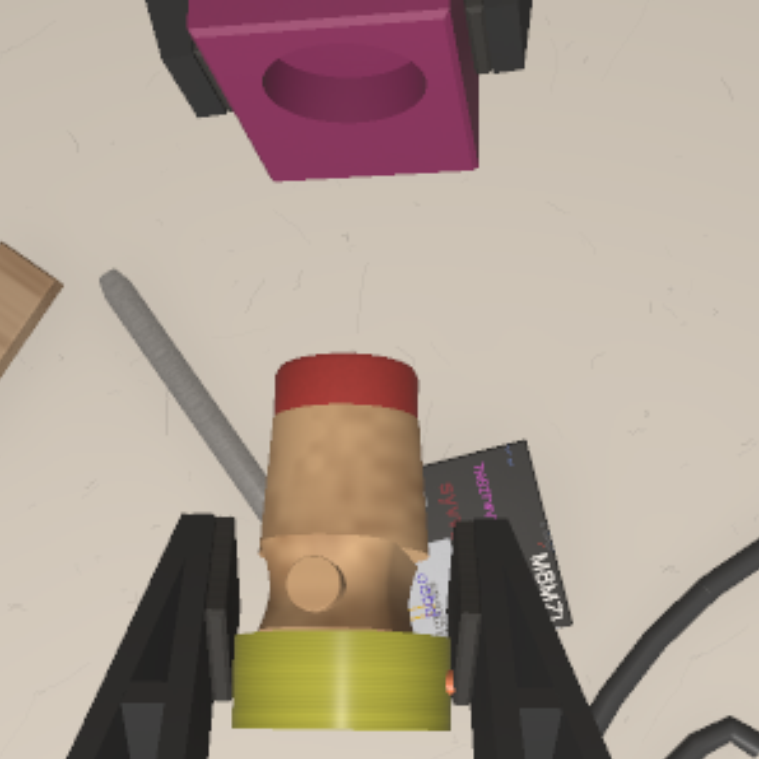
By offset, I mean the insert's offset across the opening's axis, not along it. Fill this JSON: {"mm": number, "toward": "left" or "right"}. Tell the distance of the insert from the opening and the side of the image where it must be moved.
{"mm": 0.8, "toward": "left"}
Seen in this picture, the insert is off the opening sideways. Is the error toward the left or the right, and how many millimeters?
Toward the right, 0.8 mm
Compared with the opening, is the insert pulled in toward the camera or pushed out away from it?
Pushed out
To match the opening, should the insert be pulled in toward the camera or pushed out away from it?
Pulled in
